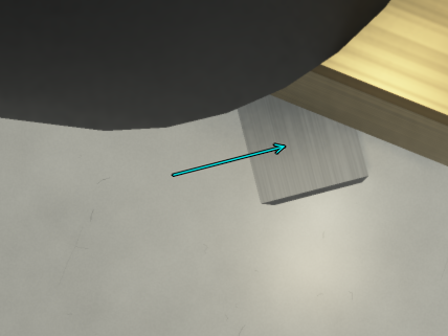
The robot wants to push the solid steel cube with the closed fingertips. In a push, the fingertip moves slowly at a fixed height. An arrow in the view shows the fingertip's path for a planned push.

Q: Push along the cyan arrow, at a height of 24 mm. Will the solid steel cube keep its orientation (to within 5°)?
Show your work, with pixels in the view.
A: The push goes from (173, 175) to (283, 146).
In the view, it goes mostly right.
The center of mass is at (304, 144).
The push's line passes through the center of mass.
Pushing right, through the center of mass, slides it with almost no turn.
Answer: Yes.
